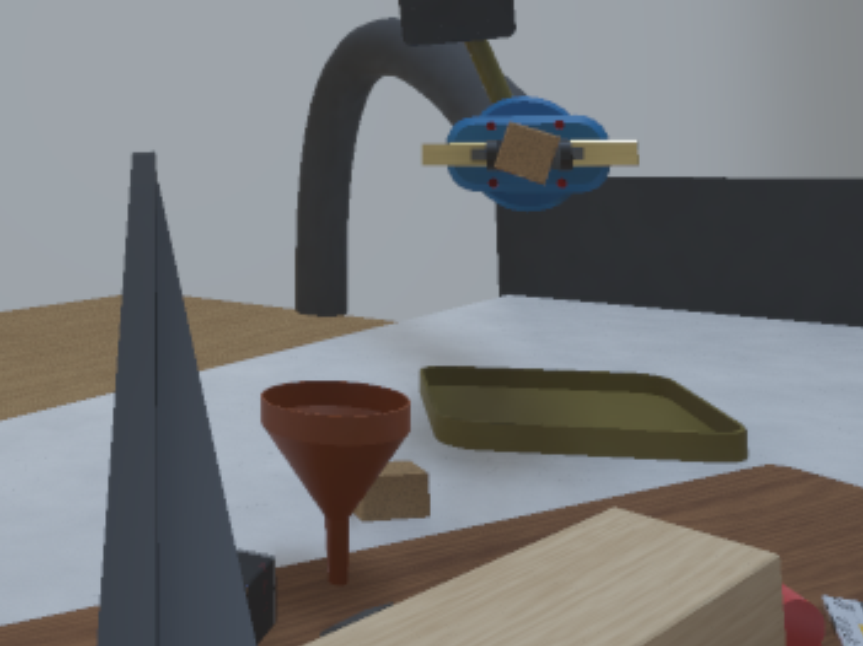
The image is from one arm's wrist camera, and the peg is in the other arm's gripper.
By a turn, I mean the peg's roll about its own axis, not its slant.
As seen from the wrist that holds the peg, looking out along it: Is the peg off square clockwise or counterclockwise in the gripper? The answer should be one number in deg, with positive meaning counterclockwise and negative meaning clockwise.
20
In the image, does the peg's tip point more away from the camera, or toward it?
Toward
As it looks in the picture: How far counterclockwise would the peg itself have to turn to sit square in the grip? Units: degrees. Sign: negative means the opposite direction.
20
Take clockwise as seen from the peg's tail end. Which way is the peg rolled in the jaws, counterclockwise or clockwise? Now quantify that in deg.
Counterclockwise, 20 deg
